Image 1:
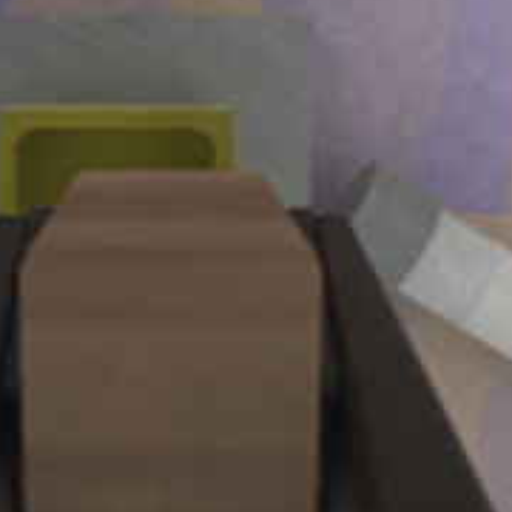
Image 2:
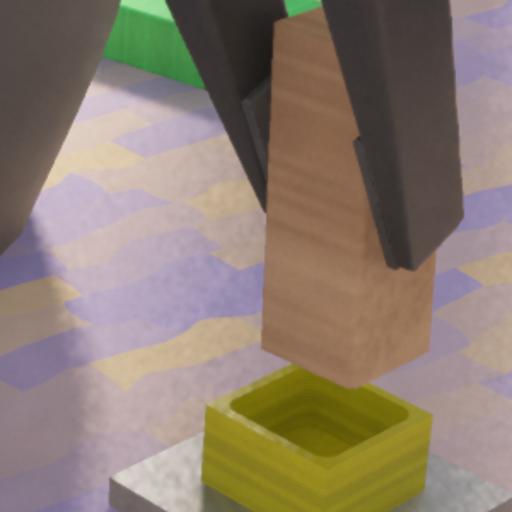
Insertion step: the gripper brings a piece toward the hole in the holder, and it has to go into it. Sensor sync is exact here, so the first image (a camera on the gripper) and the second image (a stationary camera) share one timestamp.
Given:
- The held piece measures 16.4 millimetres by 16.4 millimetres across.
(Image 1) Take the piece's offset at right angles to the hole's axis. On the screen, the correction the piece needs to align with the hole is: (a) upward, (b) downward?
(a) upward

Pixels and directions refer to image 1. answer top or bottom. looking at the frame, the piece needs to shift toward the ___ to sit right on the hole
top

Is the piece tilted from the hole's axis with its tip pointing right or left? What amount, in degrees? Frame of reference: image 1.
2.5° right

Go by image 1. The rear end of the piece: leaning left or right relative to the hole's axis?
left
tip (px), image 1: (170, 267)
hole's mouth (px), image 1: (114, 229)
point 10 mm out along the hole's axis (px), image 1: (115, 244)
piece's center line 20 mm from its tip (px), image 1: (170, 311)
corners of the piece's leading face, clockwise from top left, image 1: (72, 171), (268, 171), (266, 362), (74, 362)
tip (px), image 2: (345, 348)
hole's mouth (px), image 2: (319, 409)
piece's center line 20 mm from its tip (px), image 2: (352, 209)
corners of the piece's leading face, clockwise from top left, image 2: (256, 347), (337, 309), (433, 349), (352, 390)
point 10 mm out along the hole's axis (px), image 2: (325, 344)
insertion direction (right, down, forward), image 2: [-0.04, 0.90, 0.42]
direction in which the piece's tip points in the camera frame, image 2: [-0.01, 0.92, 0.40]
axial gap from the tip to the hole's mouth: 12.1 mm
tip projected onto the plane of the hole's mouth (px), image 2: (337, 427)
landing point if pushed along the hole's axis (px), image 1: (164, 247)
